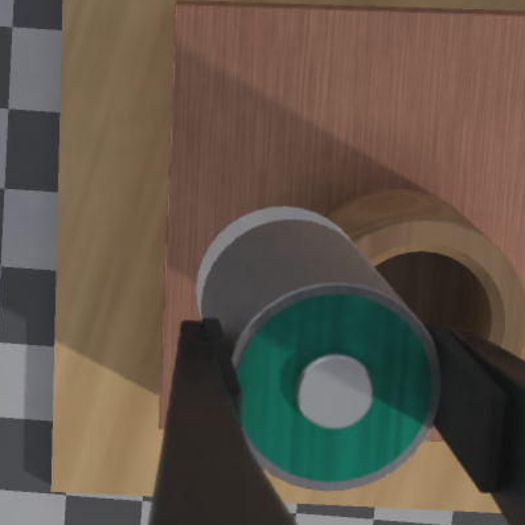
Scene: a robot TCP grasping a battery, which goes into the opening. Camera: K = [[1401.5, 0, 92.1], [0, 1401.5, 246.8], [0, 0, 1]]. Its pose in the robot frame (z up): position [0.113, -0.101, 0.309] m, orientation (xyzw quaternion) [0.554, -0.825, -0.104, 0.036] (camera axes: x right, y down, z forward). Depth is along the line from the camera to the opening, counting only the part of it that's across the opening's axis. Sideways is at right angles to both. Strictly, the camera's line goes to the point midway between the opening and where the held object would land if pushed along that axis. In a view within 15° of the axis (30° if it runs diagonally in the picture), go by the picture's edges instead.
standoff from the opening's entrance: 40.9 mm

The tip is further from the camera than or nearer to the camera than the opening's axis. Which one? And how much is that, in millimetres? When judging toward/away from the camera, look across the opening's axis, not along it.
28.2 mm nearer

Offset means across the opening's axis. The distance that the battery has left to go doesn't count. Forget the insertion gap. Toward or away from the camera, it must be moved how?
Away from the camera

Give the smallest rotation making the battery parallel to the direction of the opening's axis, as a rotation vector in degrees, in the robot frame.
[-3, 1, 0]

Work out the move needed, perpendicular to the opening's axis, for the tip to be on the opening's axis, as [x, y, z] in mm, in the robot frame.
[-26.4, -20.5, 0.0]

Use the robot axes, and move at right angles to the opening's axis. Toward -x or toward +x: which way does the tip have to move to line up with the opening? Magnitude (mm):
26.4 mm -x
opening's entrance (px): (420,325)
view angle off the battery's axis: 15.6 degrees

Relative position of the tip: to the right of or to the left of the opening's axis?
left

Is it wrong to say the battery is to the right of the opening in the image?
Yes
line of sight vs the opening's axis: 18.2 degrees
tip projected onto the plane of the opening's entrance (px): (263,235)

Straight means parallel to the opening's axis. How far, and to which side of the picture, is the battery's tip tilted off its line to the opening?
2.6° to the left

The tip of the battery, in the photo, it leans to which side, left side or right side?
left
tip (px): (280,289)
